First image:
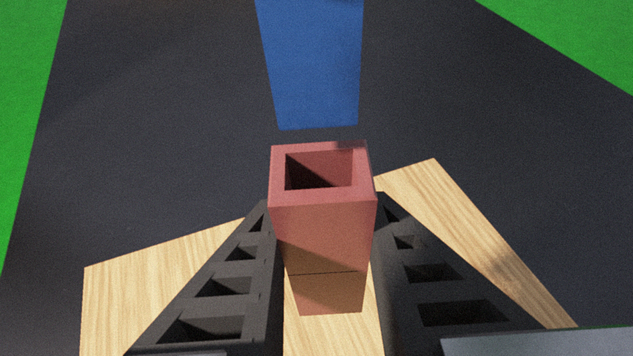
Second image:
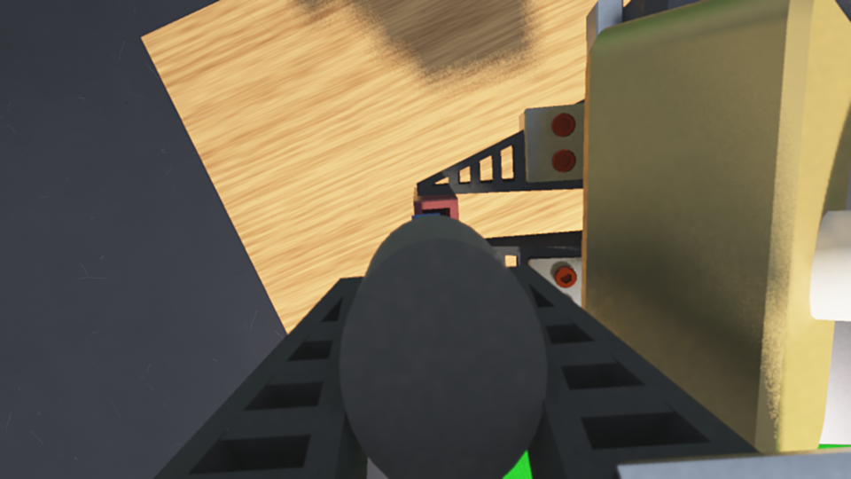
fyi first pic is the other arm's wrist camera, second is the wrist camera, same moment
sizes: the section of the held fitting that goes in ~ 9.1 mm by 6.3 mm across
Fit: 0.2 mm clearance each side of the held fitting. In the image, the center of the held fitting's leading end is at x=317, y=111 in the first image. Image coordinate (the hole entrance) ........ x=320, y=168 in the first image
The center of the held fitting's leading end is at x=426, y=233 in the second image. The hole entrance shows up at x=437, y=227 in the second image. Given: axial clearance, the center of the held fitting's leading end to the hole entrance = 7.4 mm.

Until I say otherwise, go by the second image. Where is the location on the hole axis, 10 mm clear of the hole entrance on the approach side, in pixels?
x=439, y=235
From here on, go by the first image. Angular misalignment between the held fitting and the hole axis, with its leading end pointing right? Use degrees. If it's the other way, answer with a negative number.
0
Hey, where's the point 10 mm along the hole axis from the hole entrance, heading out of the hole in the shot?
x=315, y=109
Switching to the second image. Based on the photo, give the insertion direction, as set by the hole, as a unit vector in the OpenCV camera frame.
[-0.02, -0.19, 0.98]
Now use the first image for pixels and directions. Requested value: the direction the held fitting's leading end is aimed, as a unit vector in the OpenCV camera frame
[0.06, 0.64, 0.76]
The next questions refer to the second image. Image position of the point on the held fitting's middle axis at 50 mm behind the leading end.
x=436, y=310
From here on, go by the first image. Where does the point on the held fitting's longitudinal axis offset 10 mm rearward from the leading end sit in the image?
x=311, y=32
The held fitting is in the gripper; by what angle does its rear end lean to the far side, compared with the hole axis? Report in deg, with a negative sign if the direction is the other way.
0
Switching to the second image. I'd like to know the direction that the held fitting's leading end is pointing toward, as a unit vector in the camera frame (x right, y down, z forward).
[-0.02, -0.19, 0.98]
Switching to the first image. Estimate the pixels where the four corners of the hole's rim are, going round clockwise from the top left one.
x=285, y=153, x=353, y=148, x=359, y=185, x=284, y=190
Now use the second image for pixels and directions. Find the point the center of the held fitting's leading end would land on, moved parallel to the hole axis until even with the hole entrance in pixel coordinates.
x=426, y=228
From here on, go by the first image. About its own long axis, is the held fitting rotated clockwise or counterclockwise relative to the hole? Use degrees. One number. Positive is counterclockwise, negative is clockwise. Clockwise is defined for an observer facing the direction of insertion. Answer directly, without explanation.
0
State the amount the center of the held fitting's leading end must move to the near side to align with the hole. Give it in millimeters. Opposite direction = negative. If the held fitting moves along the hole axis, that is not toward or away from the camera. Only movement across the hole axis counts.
2.7
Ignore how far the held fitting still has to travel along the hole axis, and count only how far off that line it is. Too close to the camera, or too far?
Too far.
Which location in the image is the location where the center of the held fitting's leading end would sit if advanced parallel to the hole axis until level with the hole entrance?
x=320, y=153
